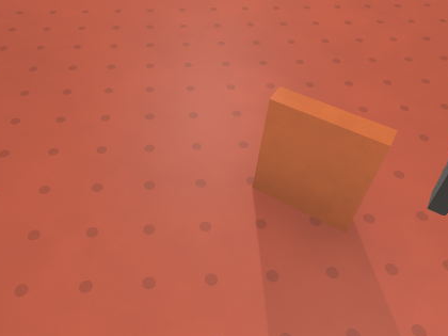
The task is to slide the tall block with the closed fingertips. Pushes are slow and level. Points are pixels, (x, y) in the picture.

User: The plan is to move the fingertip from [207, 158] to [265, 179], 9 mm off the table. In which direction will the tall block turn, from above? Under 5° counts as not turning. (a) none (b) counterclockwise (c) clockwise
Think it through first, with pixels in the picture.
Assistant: In the picture, it goes mostly right.
The center of mass is at [314, 163]. Projected to the push's height, it's at [303, 193].
The push's line passes through the center of mass.
Pushing right, through the center of mass, slides it with almost no turn.
Answer: a
